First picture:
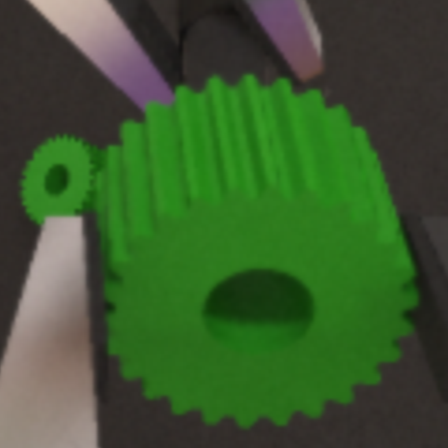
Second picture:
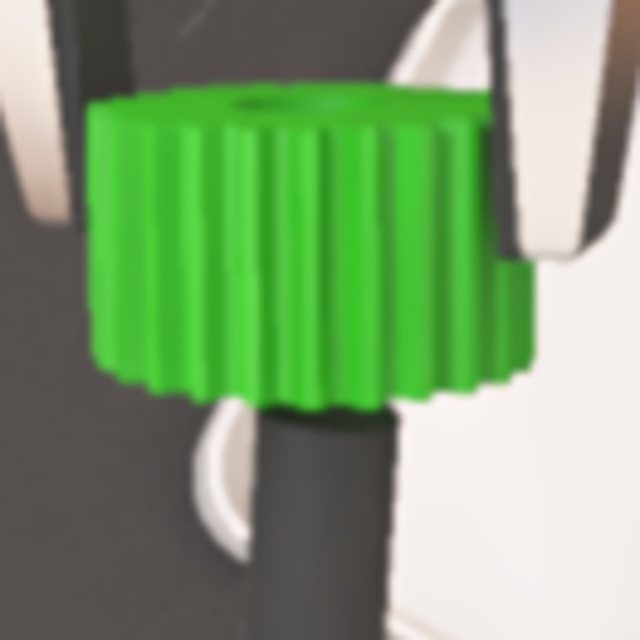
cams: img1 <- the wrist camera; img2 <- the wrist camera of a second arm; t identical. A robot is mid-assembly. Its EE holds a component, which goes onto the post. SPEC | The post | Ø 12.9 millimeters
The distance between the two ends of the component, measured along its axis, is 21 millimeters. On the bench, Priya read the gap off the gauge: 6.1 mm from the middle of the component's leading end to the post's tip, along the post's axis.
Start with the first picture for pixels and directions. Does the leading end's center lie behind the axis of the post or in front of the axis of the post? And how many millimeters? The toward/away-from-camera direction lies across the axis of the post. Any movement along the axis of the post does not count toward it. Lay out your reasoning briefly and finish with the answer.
The first picture: leading end at (237, 193), post at (233, 188)
The second picture: leading end at (310, 351), post at (328, 409)
Let g be the gap along the axis, d the offset away from the first picture's camera, and s the offset to the right in the first picture
s ≈ 0.5 mm
In the first picture it looks 0.6 mm out along the axis: 0.63 g + 0.77 d = 0.6
In the second picture it looks 4.7 mm out along the axis: 0.96 g + 0.27 d + 0.09 s = 4.7
Solving: g = 6.0 mm, d = -4.1 mm
=> in front, 4.1 mm

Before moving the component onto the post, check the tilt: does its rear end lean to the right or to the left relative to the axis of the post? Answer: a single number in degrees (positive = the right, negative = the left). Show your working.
Leading end at (237, 193)
20 mm back along its center line: (257, 304)
If it were straight, that would be at (244, 303)
The difference has a component of 12.4 px to the right
At about 8.49 px/mm, that's 12.4 / 8.49 = 1.5 mm
Its rear end leans asin(1.5 / 20) = 4° that way, so its leading end points to the left
=> 4
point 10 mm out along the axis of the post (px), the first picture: (236, 238)
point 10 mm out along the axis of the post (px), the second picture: (335, 298)
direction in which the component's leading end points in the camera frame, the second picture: [0.03, 0.99, 0.12]
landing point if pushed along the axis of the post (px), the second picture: (306, 420)
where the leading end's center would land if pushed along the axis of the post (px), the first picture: (235, 163)

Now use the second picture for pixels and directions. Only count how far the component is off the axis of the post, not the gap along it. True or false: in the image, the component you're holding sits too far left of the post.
True

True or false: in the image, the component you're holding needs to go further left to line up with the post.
False

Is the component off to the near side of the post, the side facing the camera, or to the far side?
near

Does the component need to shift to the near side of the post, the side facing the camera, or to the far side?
far
